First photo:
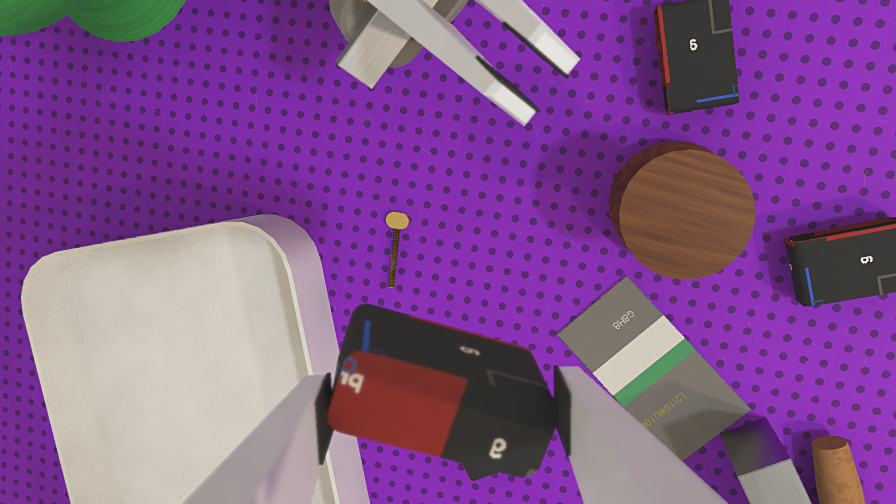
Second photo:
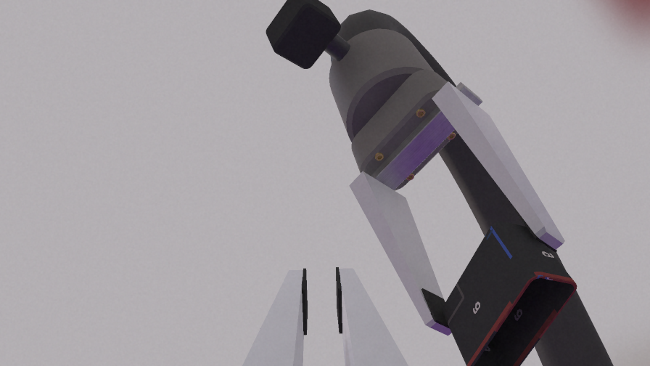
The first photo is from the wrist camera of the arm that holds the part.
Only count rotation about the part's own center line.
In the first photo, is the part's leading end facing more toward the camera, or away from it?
Away

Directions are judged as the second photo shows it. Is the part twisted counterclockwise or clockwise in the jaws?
Counterclockwise

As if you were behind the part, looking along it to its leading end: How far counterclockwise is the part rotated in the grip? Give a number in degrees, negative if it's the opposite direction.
-20
